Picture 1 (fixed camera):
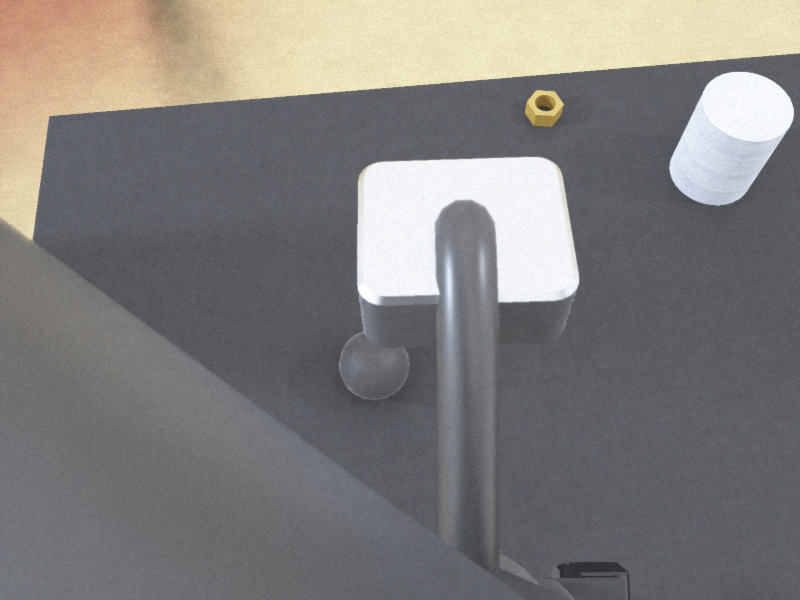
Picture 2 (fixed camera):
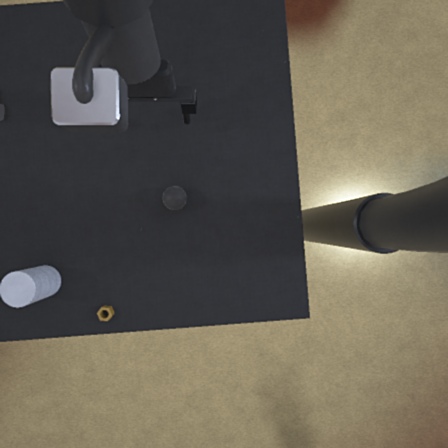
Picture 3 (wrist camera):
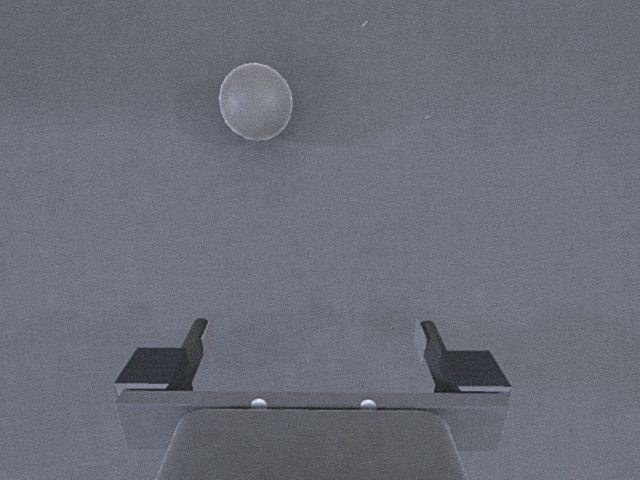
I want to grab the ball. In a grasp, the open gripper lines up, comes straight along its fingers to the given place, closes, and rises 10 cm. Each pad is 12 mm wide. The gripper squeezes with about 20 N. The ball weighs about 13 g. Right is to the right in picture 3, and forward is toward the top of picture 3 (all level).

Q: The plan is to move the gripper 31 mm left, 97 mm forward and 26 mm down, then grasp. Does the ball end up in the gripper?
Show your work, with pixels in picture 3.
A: Open fingertips: (163, 120) and (343, 123)
Their height above the table: 13 mm
Way in: clear.
The fingers overlap it by 19 mm from their tips.
Width at the pads: 33 mm
Once gripped, the pads press on it about 10° from head-on.
Weight: about 13 g
Center of mass: (256, 103)
The pads can hold that.
Answer: Yes.
